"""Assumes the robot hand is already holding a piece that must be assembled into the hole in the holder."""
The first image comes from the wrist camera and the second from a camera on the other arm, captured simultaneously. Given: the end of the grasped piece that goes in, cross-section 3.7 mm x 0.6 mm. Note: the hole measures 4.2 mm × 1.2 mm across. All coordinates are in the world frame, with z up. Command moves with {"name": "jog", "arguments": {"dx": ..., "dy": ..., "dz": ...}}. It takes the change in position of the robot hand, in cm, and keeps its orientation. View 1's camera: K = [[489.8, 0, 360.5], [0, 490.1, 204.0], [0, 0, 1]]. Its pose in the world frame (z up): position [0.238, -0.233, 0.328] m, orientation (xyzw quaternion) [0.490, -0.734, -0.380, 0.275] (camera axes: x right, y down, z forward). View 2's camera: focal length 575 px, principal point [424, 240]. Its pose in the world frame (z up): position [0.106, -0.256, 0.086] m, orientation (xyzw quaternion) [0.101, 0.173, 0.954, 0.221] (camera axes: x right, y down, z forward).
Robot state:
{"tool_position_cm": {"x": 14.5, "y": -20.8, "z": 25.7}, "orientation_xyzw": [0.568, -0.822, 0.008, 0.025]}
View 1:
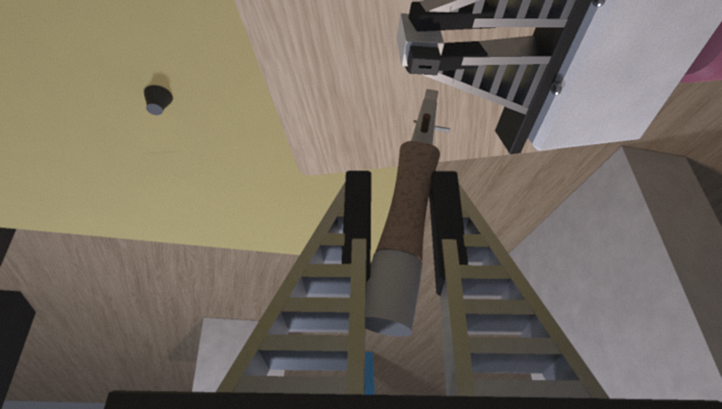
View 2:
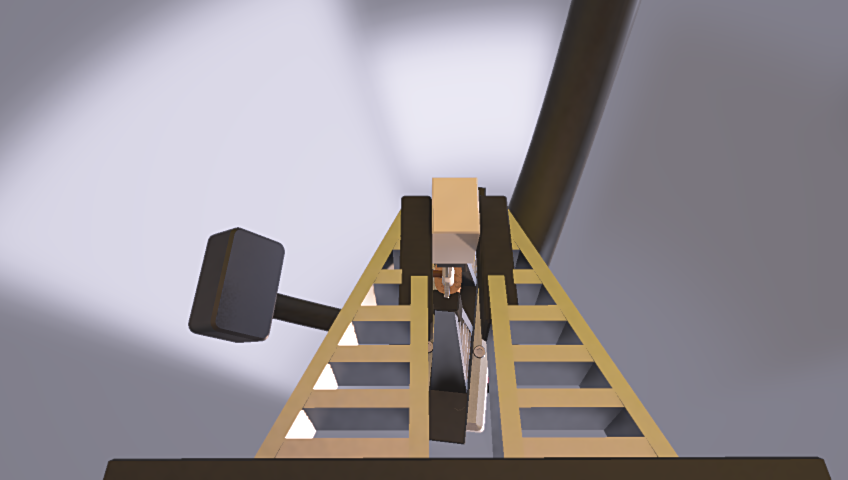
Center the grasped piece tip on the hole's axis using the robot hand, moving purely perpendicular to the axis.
{"name": "jog", "arguments": {"dx": 0.0, "dy": 0.0, "dz": 0.0}}
